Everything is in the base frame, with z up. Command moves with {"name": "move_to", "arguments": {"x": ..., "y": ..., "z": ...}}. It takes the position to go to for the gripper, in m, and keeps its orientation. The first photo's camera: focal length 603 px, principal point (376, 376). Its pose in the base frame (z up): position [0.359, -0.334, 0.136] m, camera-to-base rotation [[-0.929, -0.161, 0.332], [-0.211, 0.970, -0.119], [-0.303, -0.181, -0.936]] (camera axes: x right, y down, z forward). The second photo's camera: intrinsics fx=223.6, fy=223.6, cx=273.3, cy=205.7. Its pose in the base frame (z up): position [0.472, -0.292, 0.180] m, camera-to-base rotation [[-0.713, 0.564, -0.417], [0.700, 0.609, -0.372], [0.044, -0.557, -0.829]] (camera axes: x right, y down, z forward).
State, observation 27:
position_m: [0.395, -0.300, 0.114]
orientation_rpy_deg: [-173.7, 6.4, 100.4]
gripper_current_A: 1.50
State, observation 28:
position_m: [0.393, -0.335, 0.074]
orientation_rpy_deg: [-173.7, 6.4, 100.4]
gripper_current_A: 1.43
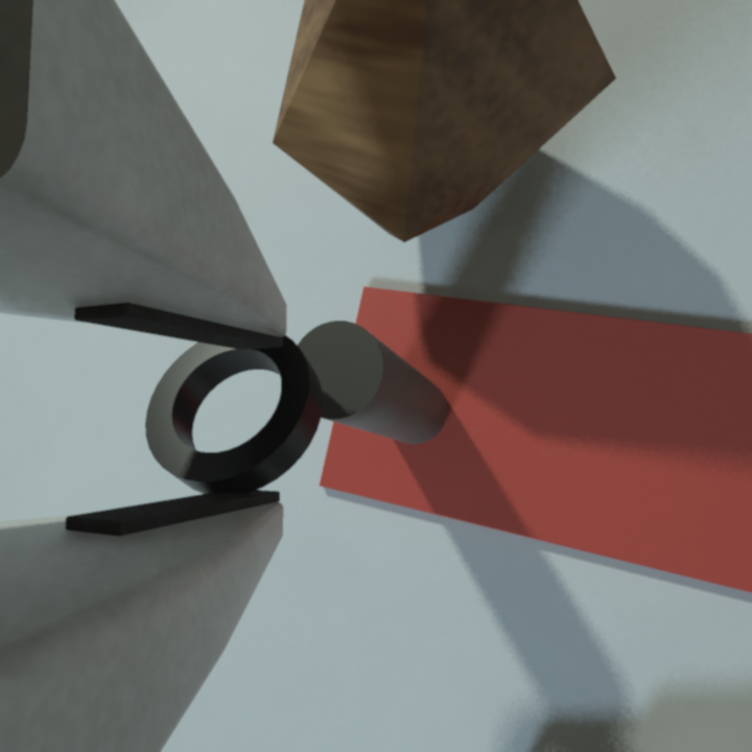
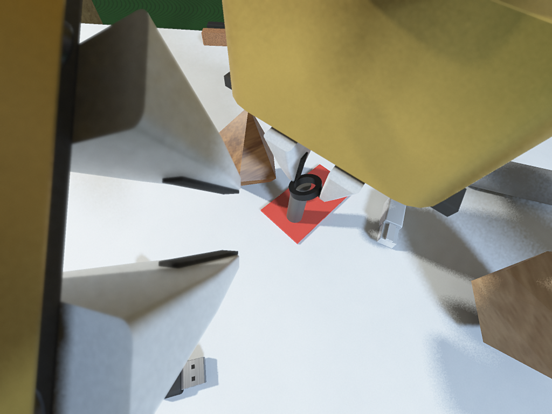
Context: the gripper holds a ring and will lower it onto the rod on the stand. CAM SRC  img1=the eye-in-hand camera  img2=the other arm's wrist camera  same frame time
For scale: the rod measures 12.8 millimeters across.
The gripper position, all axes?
[0.393, -0.335, 0.074]

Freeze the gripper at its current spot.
{"name": "move_to", "arguments": {"x": 0.393, "y": -0.335, "z": 0.074}}

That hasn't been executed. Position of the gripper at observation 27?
[0.395, -0.300, 0.114]
